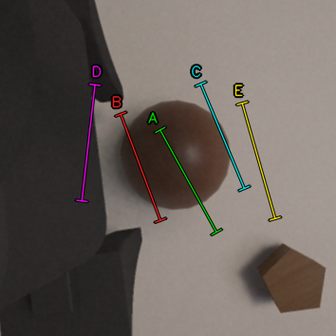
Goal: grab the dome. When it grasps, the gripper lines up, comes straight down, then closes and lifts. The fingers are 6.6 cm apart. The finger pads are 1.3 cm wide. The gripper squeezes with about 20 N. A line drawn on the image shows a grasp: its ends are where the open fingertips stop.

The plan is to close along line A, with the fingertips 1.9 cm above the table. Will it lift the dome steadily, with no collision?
No.
